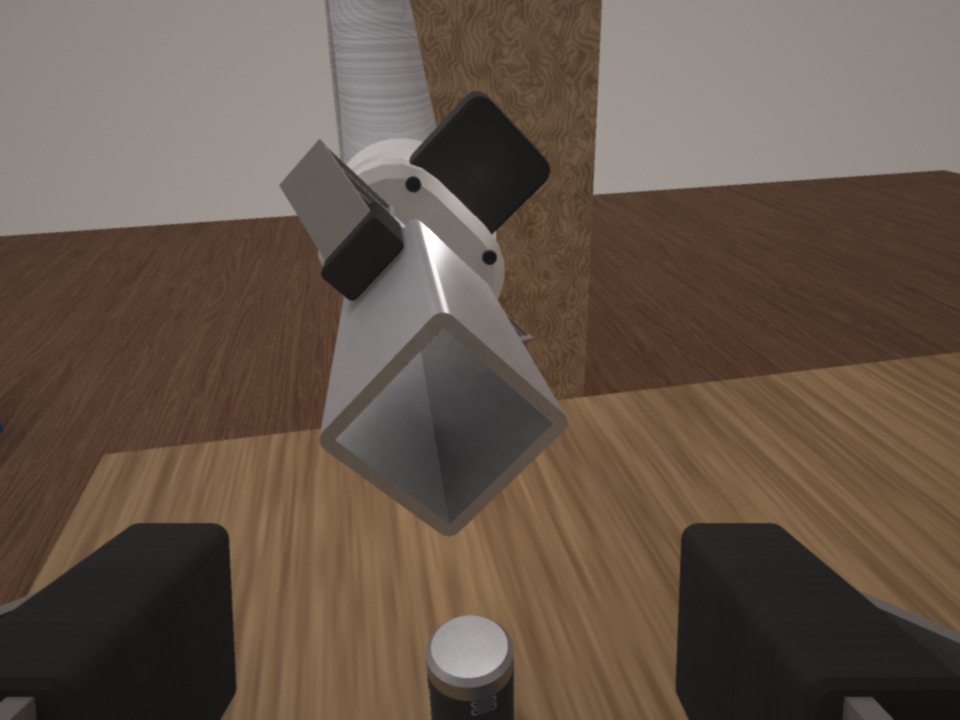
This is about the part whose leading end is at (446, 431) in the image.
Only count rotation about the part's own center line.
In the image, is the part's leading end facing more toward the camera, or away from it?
toward

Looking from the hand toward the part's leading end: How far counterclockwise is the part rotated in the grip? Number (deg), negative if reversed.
0

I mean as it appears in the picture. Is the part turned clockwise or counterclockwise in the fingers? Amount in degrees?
0 degrees
